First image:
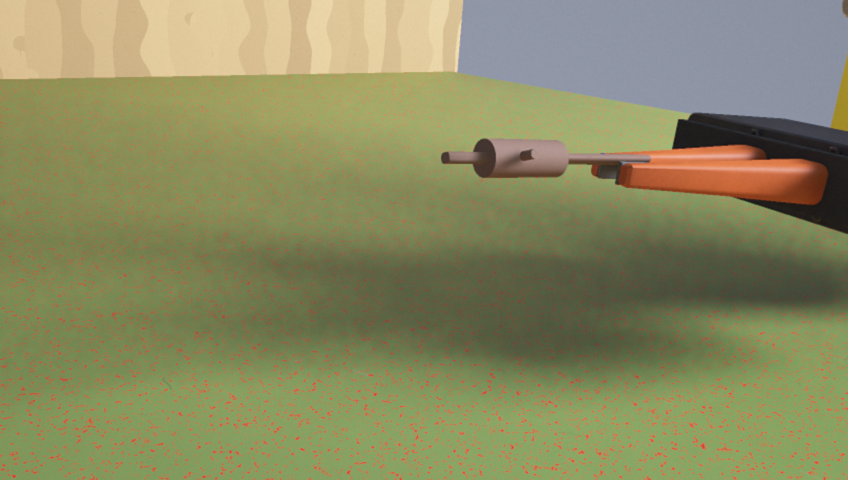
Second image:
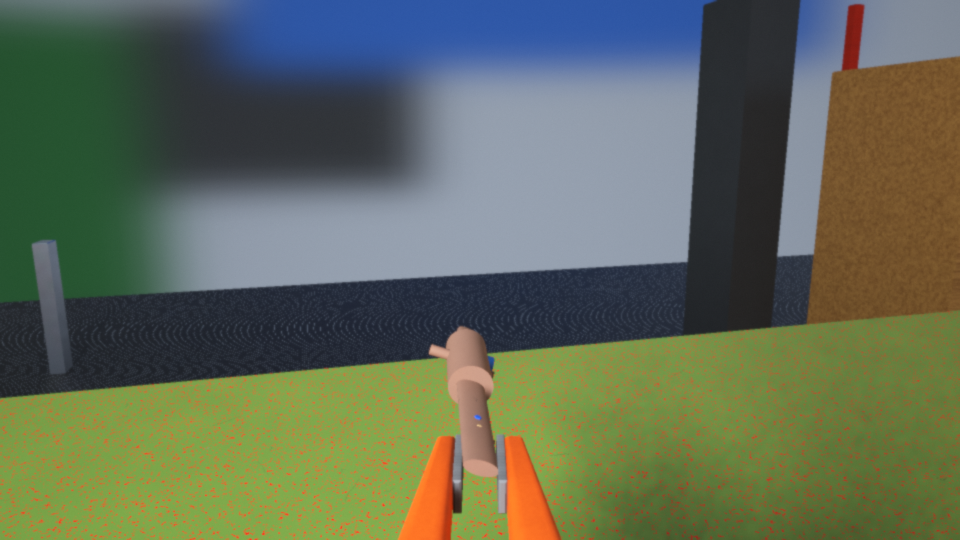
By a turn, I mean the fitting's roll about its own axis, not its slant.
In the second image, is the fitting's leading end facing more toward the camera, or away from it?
away

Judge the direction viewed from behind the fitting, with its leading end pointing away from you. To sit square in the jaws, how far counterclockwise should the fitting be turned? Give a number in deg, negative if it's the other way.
+19

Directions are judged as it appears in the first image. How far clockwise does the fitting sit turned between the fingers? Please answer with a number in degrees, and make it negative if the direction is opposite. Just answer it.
-19

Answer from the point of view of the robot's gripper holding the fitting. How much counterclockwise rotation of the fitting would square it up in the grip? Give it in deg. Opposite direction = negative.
+19
